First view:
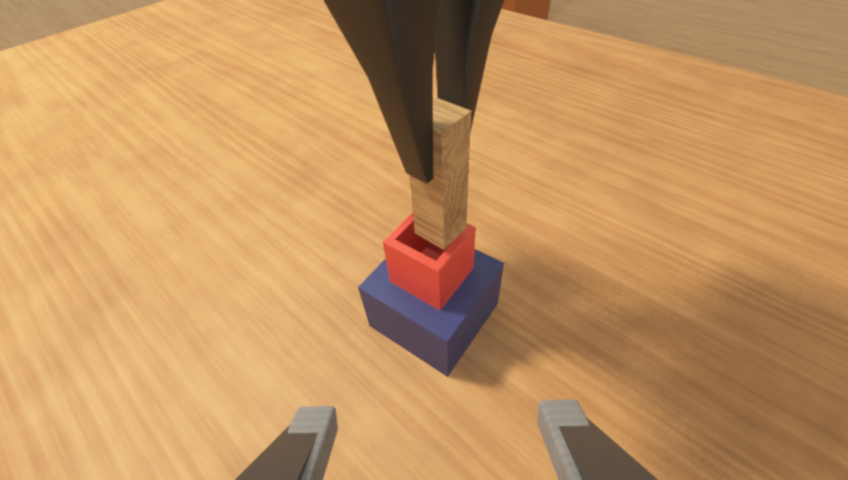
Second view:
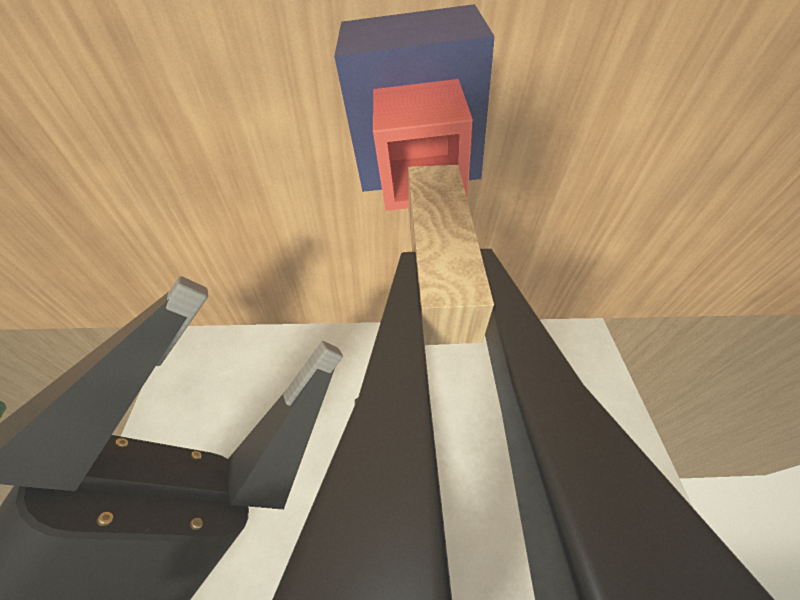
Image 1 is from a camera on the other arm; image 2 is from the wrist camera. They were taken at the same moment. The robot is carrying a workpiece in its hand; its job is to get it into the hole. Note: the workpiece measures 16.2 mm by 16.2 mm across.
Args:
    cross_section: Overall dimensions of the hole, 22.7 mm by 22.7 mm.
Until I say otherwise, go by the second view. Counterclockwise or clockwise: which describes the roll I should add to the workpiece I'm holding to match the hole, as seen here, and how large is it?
Counterclockwise, 4°.
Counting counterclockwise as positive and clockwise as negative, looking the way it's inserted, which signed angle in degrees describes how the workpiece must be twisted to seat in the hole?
4°
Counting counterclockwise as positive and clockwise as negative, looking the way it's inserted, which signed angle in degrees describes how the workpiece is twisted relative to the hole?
-4°
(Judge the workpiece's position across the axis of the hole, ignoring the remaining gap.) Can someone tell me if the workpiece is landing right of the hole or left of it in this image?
It's landing right of it.
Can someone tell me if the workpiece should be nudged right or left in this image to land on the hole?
It should be nudged left.
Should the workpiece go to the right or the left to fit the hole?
It should go to the left.
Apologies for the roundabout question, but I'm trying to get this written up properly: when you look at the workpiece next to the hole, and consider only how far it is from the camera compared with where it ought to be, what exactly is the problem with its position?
It's too far from the camera
